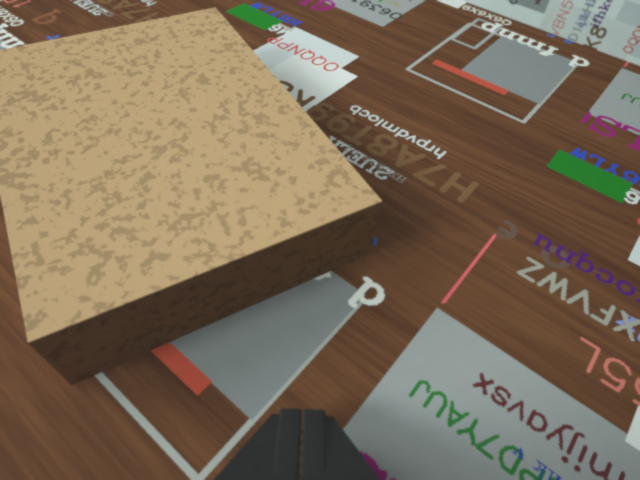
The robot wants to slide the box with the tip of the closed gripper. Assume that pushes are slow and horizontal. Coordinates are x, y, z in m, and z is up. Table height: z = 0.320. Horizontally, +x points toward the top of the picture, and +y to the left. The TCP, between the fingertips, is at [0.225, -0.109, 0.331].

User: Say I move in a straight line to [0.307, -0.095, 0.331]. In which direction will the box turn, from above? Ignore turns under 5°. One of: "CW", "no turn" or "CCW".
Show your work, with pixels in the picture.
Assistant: The push goes from [302, 423] to [271, 195].
In the picture, it goes mostly up.
The center of mass is at [161, 148]. Projected to the push's height, it's at [163, 154].
The push's line passes right of the center of mass.
Pushing up, right of the center of mass, turns it counterclockwise.
Answer: CCW
